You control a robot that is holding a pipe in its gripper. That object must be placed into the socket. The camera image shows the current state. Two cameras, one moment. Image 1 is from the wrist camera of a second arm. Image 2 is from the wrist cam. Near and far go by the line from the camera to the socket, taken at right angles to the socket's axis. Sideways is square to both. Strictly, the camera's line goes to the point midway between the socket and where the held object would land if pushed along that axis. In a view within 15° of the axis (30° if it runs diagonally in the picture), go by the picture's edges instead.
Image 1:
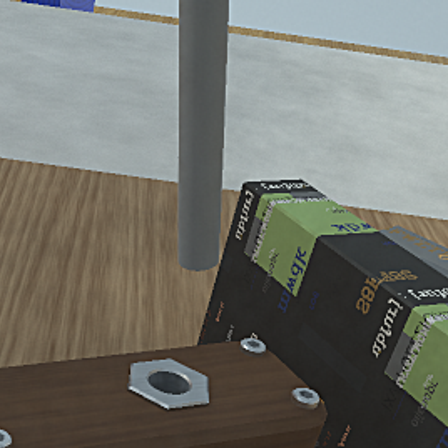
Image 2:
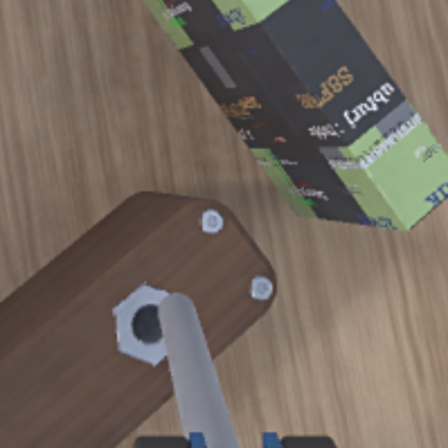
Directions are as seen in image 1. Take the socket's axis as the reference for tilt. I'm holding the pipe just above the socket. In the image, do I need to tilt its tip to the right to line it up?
No

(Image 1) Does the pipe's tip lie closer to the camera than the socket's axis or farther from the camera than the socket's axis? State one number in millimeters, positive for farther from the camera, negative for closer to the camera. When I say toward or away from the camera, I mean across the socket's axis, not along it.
5.5

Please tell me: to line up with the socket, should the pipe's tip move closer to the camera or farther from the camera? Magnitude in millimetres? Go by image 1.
Closer, 5.5 mm

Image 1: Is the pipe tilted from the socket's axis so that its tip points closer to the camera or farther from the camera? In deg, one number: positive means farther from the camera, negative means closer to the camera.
10

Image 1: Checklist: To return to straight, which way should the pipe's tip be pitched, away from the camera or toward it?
The tip should be pitched 10° toward the camera.
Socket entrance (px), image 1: (169, 381)
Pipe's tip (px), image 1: (198, 259)
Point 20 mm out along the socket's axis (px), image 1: (195, 283)
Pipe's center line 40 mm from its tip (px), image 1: (203, 21)
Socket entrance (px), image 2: (150, 324)
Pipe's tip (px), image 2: (176, 311)
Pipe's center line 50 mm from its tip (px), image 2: (207, 426)
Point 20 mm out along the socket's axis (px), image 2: (177, 340)
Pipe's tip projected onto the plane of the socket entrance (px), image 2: (146, 296)
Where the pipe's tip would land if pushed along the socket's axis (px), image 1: (170, 365)

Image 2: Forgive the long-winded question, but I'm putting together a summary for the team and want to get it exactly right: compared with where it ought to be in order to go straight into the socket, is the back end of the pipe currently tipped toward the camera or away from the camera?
Toward
